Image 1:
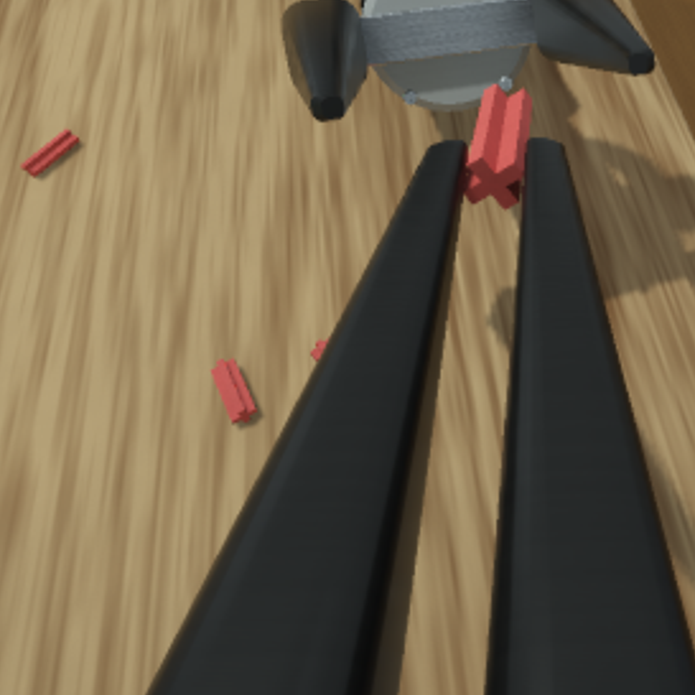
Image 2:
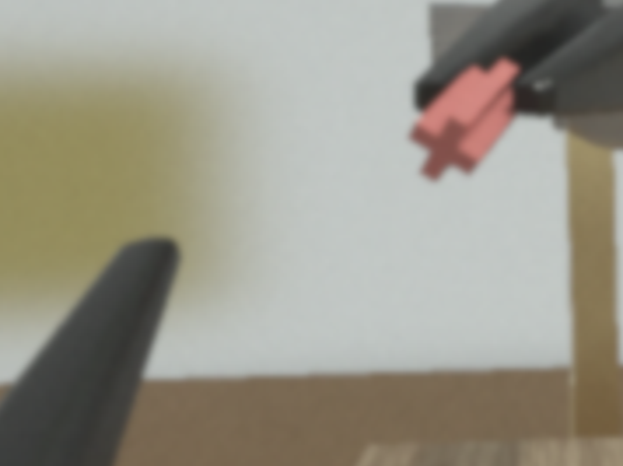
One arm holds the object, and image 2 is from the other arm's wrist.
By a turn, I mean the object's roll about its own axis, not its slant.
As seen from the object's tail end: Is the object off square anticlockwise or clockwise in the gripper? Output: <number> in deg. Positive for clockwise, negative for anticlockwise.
-31
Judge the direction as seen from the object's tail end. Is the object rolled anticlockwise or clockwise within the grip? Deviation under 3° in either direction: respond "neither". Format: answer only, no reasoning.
Anticlockwise
